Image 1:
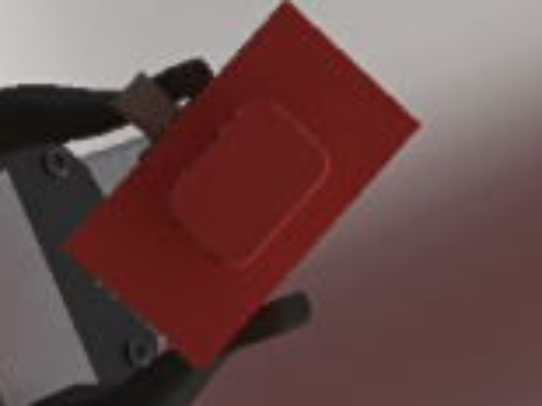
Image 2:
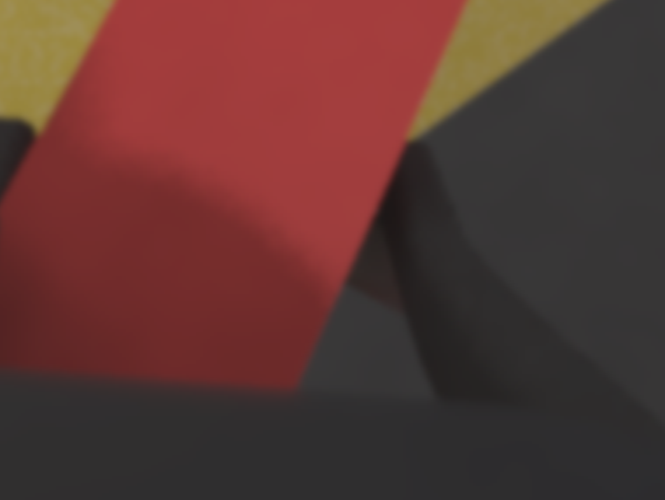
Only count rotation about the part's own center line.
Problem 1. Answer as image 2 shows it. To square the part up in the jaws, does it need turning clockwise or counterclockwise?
counterclockwise
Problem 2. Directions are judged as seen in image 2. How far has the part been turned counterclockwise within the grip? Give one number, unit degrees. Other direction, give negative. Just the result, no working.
-25
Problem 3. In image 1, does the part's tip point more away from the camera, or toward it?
toward
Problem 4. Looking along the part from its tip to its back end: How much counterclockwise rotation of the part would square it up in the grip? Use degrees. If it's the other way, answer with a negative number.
-25
